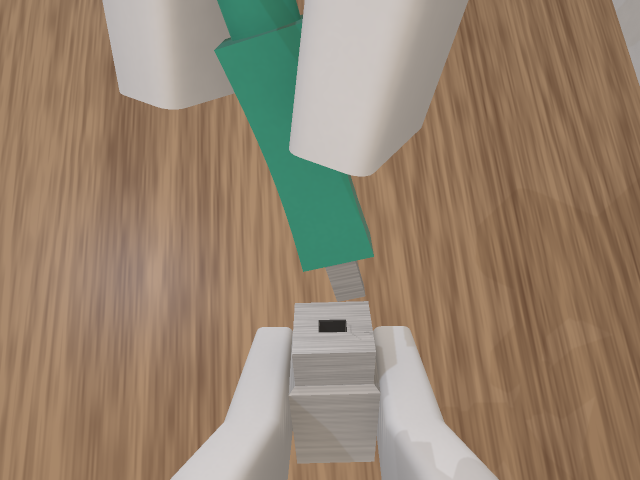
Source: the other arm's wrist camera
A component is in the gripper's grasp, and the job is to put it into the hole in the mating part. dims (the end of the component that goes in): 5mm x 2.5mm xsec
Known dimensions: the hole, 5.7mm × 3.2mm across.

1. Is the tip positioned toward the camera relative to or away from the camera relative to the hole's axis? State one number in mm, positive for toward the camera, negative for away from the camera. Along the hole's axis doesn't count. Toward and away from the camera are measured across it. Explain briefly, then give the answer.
Tip at [350, 294], hole at [332, 325]
Gap along the axis ≈ 18.3 mm
Pushed straight in, it lands at [349, 360]
Its miss has a component of 34.7 px toward the camera
Scale that way ≈ 3.73 px/mm
Offset = 34.7 / 3.73 = 9.3 mm
=> 9.3

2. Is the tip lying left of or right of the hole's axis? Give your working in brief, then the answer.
Tip at [350, 294], hole at [332, 325]
Gap along the axis ≈ 18.3 mm
Pushed straight in, it lands at [349, 360]
Its miss has a component of 17.0 px right
Scale that way ≈ 4.73 px/mm
Offset = 17.0 / 4.73 = 3.6 mm
=> right

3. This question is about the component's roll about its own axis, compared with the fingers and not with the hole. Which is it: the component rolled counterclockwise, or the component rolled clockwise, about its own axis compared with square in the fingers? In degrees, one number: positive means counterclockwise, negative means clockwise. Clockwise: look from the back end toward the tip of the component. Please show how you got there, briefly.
Across its tip, its midline runs from [337, 297] to [365, 291]
Square in the fingers, that would run from [338, 291] to [363, 296]
So it's rolled about 30° counterclockwise
=> 30

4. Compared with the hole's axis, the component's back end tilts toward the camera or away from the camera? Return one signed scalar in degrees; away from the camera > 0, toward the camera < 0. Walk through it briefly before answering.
If it were straight, the component would be seen about 47° from end-on
It's seen about 46° from end-on
Its back end leans 47 - 46 = 1° toward the camera, so its tip points away from the camera
=> -1
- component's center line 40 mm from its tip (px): [275, 58]
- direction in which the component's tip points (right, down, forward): [0.27, 0.77, 0.58]
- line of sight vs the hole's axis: 42°
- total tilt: 14°
